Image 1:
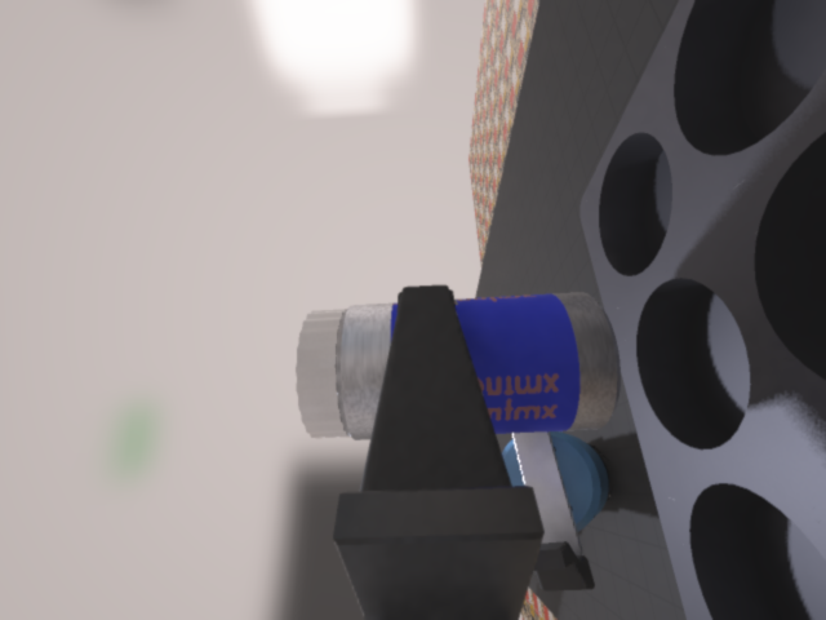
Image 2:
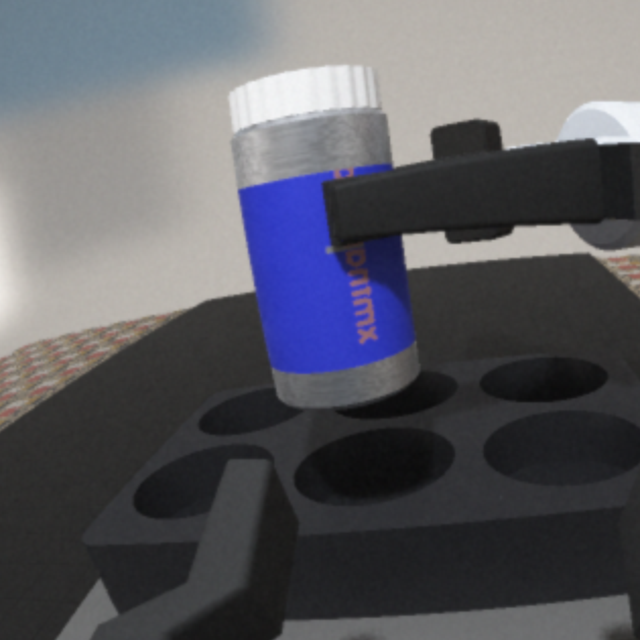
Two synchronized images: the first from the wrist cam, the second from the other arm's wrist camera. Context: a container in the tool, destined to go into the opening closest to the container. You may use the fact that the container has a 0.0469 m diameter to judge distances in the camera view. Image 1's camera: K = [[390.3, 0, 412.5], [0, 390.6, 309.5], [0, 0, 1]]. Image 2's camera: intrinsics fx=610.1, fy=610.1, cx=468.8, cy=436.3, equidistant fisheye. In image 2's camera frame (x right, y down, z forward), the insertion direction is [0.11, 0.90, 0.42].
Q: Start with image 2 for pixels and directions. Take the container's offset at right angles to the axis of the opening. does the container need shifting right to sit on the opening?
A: yes
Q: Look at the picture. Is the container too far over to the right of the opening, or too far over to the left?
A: left
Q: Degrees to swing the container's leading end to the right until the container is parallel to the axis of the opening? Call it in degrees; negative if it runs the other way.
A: 0
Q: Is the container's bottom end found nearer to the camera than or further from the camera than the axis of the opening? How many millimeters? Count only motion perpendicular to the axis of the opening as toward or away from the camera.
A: 0.6 mm nearer
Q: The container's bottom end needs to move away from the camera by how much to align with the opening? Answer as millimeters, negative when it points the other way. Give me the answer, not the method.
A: 0.6
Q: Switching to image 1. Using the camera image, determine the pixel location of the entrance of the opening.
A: (680, 361)
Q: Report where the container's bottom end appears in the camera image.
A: (590, 358)
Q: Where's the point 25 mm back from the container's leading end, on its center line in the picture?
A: (518, 362)
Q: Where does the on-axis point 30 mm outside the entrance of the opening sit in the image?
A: (591, 365)
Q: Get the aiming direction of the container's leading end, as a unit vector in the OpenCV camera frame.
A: [1.00, -0.06, -0.03]
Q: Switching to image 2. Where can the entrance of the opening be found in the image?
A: (373, 462)
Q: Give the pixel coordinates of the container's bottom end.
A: (349, 384)
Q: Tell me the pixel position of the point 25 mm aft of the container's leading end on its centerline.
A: (336, 310)
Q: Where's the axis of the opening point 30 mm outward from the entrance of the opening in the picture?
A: (357, 381)
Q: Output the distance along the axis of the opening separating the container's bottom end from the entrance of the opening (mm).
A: 29.5
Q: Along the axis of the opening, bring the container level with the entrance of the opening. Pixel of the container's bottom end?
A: (365, 464)
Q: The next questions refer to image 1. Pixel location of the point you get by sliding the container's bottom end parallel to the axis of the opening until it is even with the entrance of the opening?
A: (676, 355)
